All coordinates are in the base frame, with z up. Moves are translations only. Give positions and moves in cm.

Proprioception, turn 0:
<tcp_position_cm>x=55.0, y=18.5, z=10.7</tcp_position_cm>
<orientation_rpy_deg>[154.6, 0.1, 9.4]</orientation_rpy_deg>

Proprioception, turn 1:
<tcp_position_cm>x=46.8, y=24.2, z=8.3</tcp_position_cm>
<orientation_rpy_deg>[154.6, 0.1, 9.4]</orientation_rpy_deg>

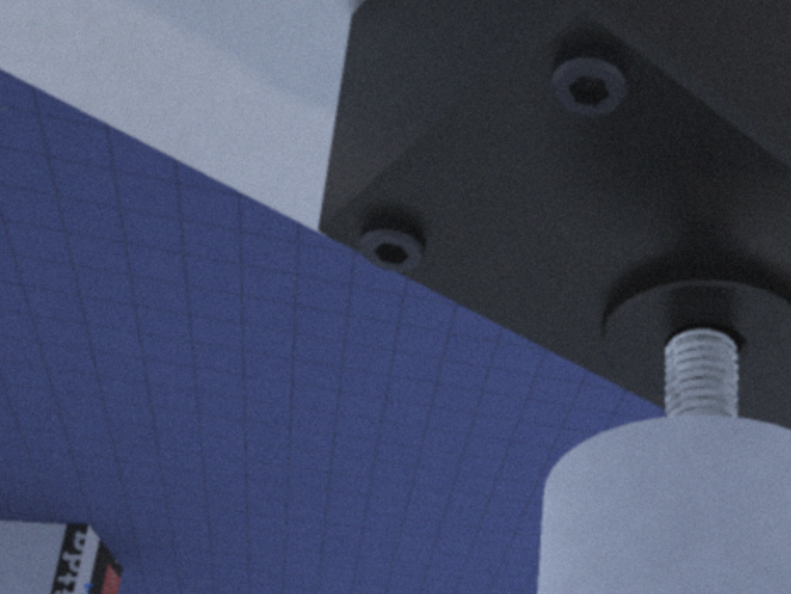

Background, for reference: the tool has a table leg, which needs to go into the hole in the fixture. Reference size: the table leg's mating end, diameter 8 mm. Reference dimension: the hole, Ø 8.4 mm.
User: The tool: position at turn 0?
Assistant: x=55.0, y=18.5, z=10.7
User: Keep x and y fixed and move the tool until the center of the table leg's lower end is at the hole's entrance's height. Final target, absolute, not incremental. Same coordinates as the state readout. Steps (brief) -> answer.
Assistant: Now at x=46.8, y=24.2, z=8.3
Move by x=0.0, y=0.0, z=-0.1
x: 46.8 + 0.0 = 46.8
y: 24.2 + 0.0 = 24.2
z: 8.3 - 0.1 = 8.2
So: x=46.8, y=24.2, z=8.2
